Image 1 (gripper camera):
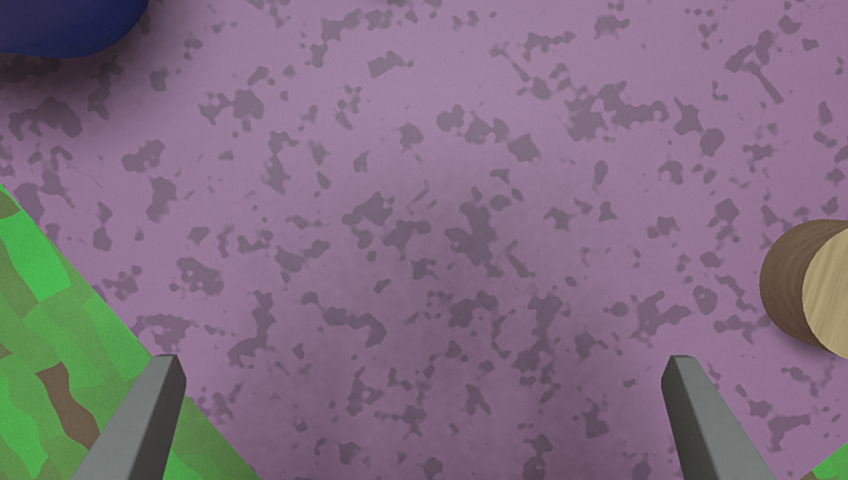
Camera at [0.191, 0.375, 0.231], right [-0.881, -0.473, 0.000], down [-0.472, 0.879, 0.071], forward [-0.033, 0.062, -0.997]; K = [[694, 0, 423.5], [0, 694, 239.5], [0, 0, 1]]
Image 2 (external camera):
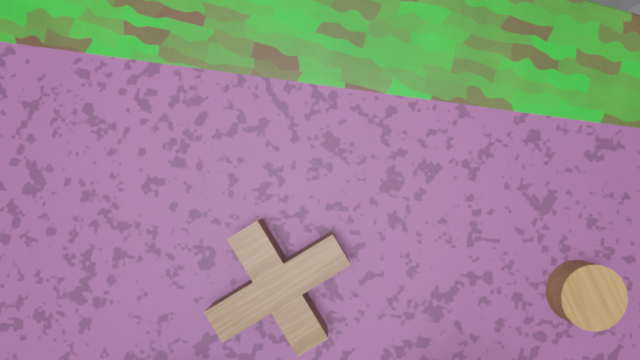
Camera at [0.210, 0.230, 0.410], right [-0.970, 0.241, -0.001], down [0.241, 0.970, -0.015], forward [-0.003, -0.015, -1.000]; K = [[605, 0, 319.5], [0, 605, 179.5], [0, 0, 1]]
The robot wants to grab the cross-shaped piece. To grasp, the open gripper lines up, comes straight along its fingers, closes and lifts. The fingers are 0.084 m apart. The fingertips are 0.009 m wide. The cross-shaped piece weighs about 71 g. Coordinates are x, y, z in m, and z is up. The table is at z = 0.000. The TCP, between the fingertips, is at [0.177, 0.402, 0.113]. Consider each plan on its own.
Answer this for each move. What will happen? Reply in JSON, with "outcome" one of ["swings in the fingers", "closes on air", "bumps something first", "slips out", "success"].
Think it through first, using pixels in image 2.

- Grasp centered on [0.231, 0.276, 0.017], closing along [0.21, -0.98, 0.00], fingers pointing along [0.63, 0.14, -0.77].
Open fingertips: [277, 207] and [335, 323]
Their height above the table: 0.017 m
Way in: clear.
The fingers overlap it by 0.026 m from their tips.
Width at the pads: 0.023 m
Once gripped, the pads press on it head-on.
Weight: about 71 g
Center of mass: [279, 284]
The pads can hold that.
Answer: {"outcome": "success"}

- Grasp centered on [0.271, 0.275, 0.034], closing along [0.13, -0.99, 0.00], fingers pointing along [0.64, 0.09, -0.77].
Open fingertips: [218, 220] and [268, 347]
Their height above the table: 0.034 m
Way in: clear.
The fingers overlap it by 0.005 m from their tips.
Width at the pads: 0.055 m
Once gripped, the pads press on it about 15° from head-on.
Weight: about 71 g
Center of mass: [279, 284]
The pads can hold that.
Answer: {"outcome": "success"}

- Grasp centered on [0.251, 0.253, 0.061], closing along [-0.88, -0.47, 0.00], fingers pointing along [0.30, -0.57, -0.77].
Open fingertips: [206, 294] and [315, 196]
Their height above the table: 0.061 m
Way in: clear.
Between the pads: nothing. They close 0.032 m short of it.
Answer: {"outcome": "closes on air"}
